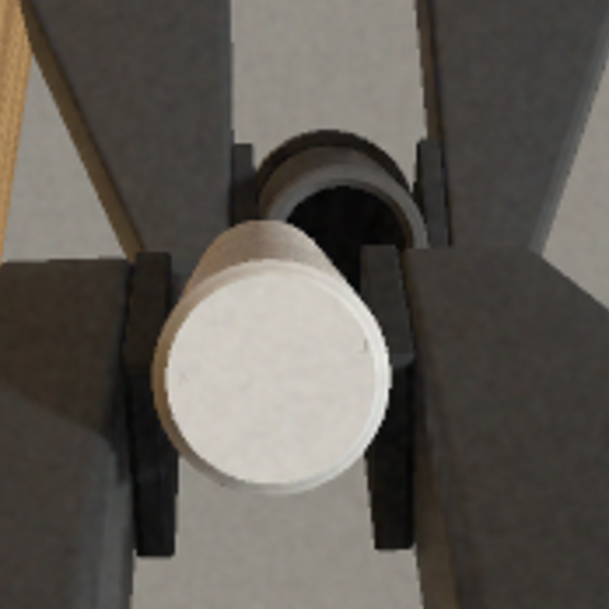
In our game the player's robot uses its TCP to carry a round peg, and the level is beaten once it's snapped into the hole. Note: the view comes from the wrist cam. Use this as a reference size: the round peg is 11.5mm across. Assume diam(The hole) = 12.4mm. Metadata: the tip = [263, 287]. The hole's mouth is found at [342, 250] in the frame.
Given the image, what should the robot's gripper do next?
Swing the round peg's rear end 4° down in the image, pivoting on its tip. Move the round peg 0.0077 m right and 0.0007 m up in the image. Then slide it straight in.

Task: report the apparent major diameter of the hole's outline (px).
129 px

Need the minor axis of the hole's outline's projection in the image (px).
127 px

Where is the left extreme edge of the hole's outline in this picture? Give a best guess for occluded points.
[278, 250]

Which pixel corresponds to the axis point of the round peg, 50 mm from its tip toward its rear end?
[268, 341]

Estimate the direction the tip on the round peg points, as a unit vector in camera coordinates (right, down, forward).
[-0.02, -0.10, 0.99]

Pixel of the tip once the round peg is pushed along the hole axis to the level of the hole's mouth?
[262, 258]
